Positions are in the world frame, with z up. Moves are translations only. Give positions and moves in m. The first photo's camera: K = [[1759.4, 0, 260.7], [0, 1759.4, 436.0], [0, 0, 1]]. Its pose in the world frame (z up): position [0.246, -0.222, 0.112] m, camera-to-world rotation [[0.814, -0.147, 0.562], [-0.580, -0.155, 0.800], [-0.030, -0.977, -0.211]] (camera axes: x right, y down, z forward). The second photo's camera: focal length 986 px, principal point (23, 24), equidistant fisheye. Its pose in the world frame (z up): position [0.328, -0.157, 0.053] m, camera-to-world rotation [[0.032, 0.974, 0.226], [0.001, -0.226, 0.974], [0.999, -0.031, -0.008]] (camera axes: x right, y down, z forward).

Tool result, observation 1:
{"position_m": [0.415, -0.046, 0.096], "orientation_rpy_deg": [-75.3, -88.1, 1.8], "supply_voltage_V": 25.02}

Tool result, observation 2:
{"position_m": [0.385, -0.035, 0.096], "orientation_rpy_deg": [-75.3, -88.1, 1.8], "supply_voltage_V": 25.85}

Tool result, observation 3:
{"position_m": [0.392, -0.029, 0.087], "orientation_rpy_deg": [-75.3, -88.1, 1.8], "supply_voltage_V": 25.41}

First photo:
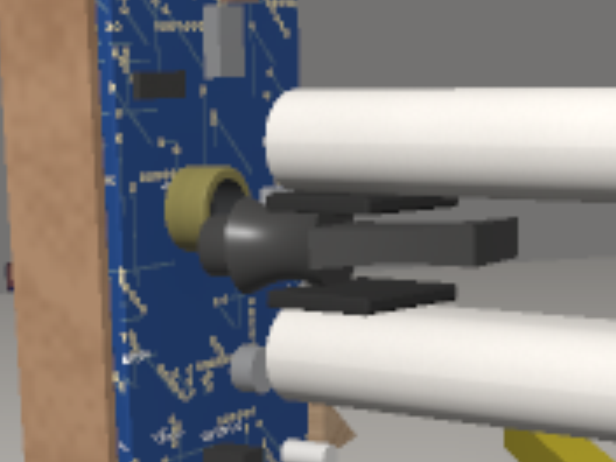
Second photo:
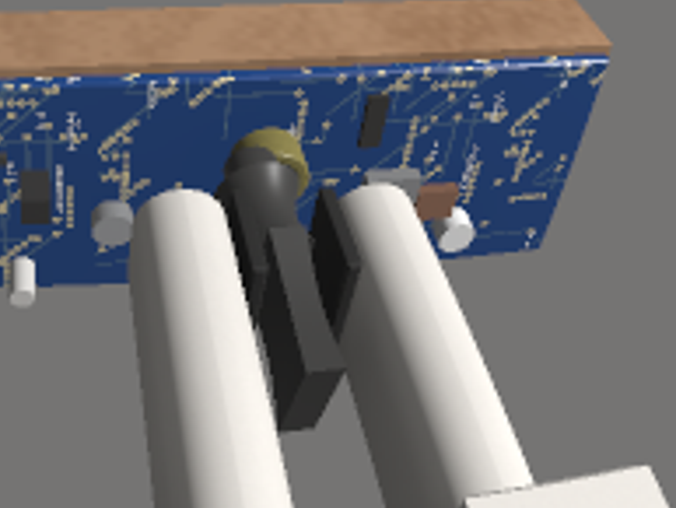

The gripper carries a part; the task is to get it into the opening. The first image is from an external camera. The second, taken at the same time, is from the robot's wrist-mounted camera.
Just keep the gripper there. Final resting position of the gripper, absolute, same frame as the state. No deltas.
[0.392, -0.029, 0.087]
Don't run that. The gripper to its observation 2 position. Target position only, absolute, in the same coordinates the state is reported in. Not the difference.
[0.385, -0.035, 0.096]
